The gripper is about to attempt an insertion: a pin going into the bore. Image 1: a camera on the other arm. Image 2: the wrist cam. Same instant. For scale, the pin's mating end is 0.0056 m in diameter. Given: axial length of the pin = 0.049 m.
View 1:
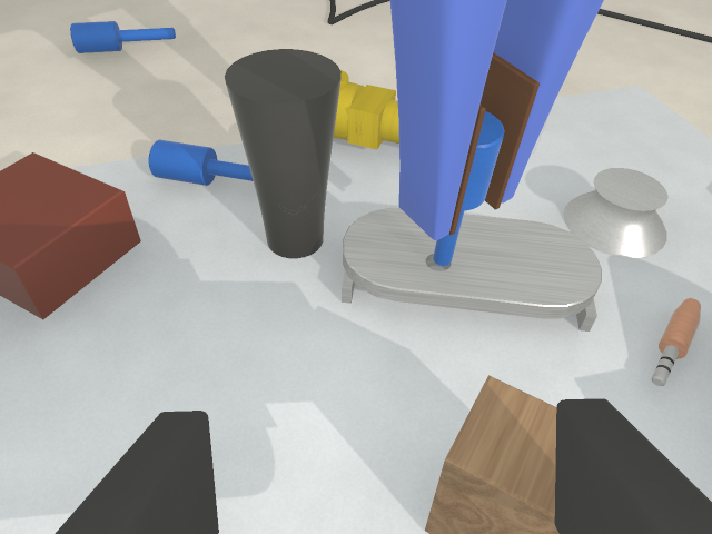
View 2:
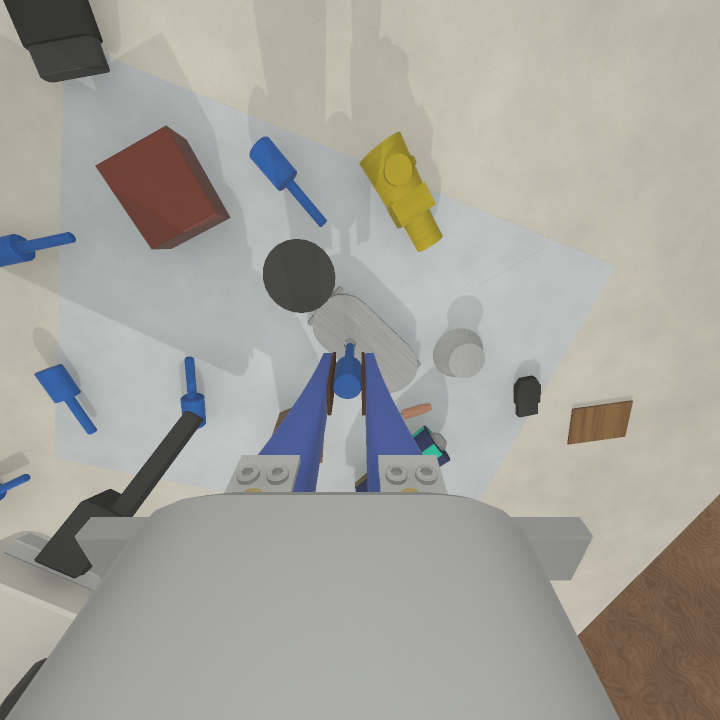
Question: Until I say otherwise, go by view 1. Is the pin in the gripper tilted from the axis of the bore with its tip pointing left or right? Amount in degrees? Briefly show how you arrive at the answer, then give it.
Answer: Tip at x=442, y=259
10 mm back along its center line: x=447, y=237
If it were straight, that would be at x=446, y=234
The difference has a component of 1.2 px right
At about 3.58 px/mm, that's 1.2 / 3.58 = 0.3 mm
Its back end leans asin(0.3 / 10) = 2° that way, so its tip points left
Answer: left, 2 degrees
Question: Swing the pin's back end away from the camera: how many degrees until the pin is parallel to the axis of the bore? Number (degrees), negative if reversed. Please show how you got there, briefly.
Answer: If it were straight, the pin would be seen about 47° from end-on
It's seen about 40° from end-on
Its back end leans 47 - 40 = 7° closer to the camera, so its tip points farther from the camera
Answer: 7
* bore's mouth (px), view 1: x=438, y=262
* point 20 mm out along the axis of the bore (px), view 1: x=447, y=210
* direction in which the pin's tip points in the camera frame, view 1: [-0.03, 0.61, 0.79]
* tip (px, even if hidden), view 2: x=350, y=346
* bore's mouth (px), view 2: x=349, y=343
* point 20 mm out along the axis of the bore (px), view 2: x=351, y=354
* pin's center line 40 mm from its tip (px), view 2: x=347, y=378
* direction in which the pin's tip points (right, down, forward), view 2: [0.00, -0.44, 0.90]
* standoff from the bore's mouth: 1.9 mm
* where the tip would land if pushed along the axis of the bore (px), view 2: x=350, y=345
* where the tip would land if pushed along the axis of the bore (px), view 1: x=441, y=264
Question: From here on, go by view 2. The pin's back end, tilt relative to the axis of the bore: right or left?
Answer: left
